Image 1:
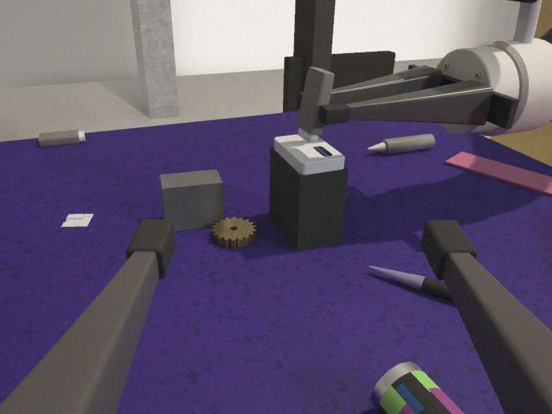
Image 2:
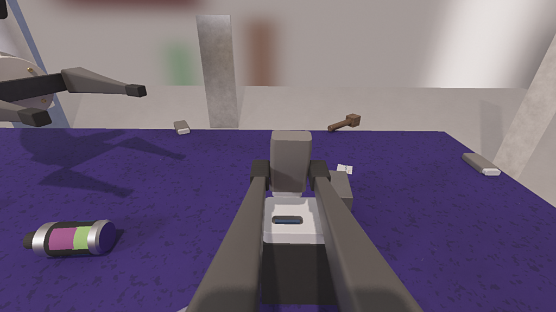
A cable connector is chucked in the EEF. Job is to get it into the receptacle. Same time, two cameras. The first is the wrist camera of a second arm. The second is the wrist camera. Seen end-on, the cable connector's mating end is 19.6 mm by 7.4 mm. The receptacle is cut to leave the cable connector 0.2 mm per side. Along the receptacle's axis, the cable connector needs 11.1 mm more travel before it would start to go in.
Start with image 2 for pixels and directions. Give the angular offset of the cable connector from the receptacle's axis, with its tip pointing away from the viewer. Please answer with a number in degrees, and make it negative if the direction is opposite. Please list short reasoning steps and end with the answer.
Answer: Tip at [286, 193]
30 mm back along its center line: [289, 159]
If it were straight, that would be at [288, 154]
The difference has a component of 4.4 px toward the viewer
At about 0.81 px/mm, that's 4.4 / 0.81 = 5.4 mm
Its top leans asin(5.4 / 30) = 10° that way, so its tip points away from the viewer
Answer: 10

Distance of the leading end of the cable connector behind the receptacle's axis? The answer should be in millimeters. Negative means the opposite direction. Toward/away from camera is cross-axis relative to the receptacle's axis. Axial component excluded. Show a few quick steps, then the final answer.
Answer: Image 2: tip at [286, 193], receptacle at [287, 219]
Image 1: tip at [307, 138], receptacle at [322, 151]
Let g be the gap along the axis, d the offset away from image 2's camera, and s the offset to the right in image 2
s ≈ -1.0 mm
In image 2 it looks 17.2 mm out along the axis: 0.72 g + 0.69 d = 17.2
In image 1 it looks 8.0 mm out along the axis: 0.93 g - 0.16 d + 0.33 s = 8.0
Solving: g = 11.2 mm, d = 13.2 mm
Answer: 13.2
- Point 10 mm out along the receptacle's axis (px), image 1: [323, 138]
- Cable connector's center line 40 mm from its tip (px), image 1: [319, 81]
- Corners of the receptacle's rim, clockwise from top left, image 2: [272, 215], [302, 215], [303, 224], [271, 224]
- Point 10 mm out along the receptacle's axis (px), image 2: [287, 207]
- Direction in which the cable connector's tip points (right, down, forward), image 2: [-0.03, 0.78, 0.63]
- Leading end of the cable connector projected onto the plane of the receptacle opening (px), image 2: [286, 206]
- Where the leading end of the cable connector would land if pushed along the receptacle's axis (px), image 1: [306, 153]

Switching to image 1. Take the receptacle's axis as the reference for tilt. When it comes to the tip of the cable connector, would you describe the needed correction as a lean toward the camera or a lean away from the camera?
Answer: Away

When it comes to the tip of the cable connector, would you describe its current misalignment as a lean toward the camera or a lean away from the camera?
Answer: Toward
